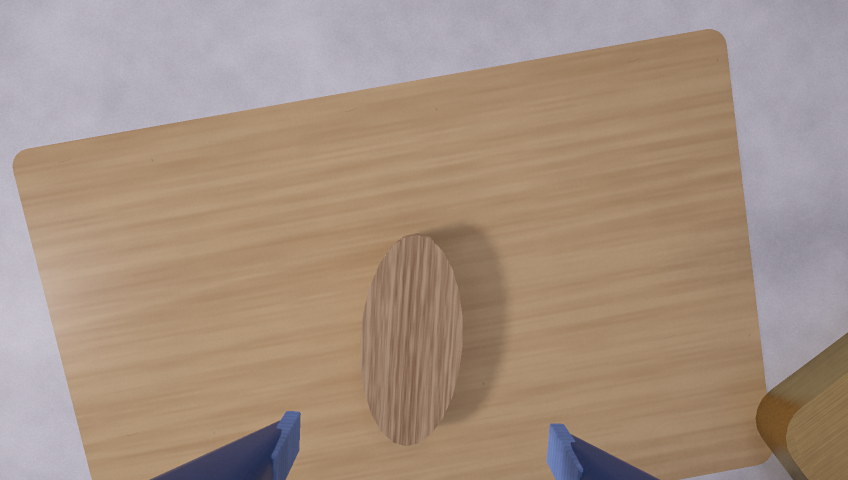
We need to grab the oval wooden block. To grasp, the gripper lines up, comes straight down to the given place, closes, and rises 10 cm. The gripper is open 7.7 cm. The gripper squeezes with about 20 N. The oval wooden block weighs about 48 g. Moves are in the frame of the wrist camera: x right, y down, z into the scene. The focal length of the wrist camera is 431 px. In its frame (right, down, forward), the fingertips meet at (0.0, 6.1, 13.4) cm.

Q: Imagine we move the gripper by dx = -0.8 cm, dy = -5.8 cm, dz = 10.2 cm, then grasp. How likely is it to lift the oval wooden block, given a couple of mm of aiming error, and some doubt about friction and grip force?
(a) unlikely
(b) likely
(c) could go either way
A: c

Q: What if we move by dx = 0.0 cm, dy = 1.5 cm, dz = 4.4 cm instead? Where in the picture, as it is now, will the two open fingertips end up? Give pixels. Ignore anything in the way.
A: (332, 419) and (518, 428)

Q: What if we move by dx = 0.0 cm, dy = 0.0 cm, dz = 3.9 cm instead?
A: (328, 388) and (520, 397)

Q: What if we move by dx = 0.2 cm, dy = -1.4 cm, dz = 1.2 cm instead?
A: (318, 373) and (544, 384)

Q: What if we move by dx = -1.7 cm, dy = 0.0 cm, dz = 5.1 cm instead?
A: (294, 378) and (474, 386)

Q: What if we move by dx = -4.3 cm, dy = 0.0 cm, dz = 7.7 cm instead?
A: (258, 360) and (416, 368)

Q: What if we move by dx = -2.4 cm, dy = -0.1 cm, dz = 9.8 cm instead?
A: (308, 347) and (451, 354)

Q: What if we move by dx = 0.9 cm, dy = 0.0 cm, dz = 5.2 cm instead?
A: (356, 377) and (533, 386)
